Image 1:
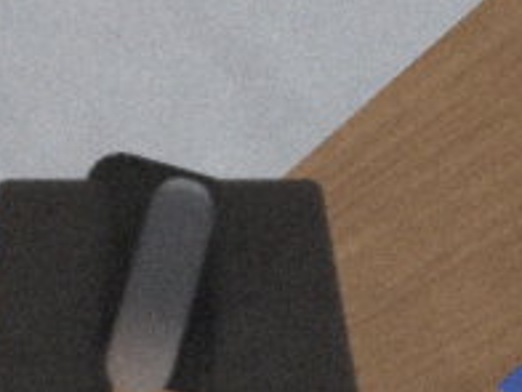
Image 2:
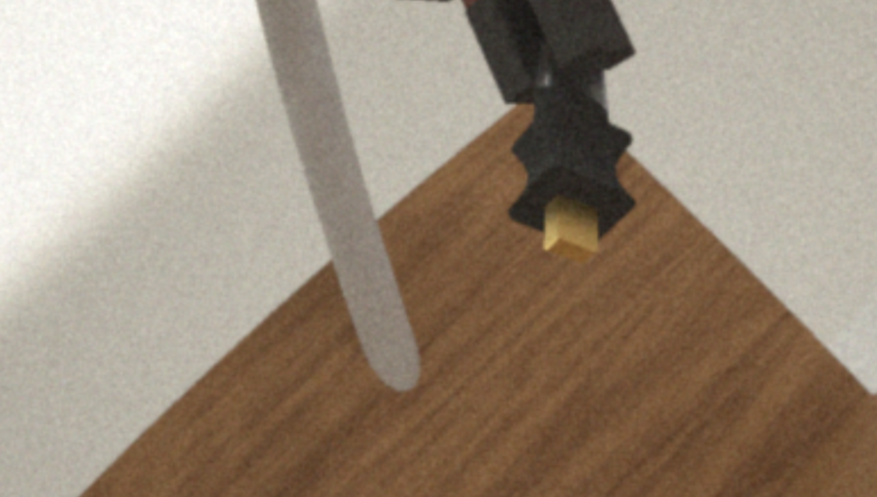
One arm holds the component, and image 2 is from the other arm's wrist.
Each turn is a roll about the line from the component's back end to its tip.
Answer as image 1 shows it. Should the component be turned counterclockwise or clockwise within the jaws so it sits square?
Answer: Counterclockwise
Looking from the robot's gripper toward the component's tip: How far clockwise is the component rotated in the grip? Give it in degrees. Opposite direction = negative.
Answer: 16
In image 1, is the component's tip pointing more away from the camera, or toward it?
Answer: Away
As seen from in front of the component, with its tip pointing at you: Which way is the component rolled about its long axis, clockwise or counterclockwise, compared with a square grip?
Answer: Counterclockwise
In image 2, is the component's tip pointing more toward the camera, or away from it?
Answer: Toward
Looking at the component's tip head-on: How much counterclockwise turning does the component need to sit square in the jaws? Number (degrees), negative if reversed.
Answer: -16
